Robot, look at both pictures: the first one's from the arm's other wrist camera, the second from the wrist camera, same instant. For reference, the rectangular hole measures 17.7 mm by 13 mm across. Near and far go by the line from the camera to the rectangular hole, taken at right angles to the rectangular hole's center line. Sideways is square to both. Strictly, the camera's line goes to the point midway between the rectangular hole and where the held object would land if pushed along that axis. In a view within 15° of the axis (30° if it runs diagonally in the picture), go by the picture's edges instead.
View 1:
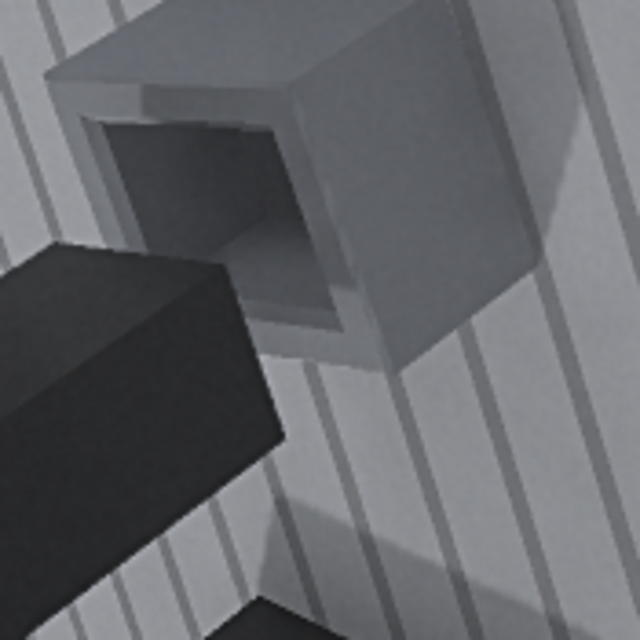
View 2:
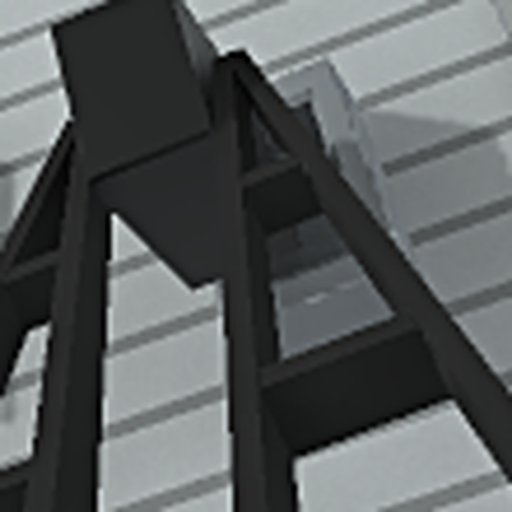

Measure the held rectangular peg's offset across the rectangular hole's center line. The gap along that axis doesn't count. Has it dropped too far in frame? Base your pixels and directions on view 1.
Yes
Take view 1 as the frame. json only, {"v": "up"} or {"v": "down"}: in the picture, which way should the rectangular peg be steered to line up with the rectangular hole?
{"v": "up"}
